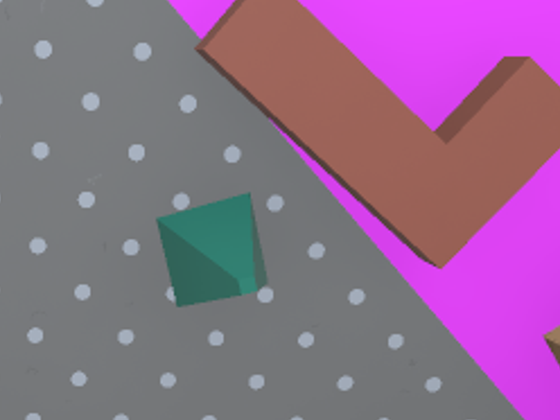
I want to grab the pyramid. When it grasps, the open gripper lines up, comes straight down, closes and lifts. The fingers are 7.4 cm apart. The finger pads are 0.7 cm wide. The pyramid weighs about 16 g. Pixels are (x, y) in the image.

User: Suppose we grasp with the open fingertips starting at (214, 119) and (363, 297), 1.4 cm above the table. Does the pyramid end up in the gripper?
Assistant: No.
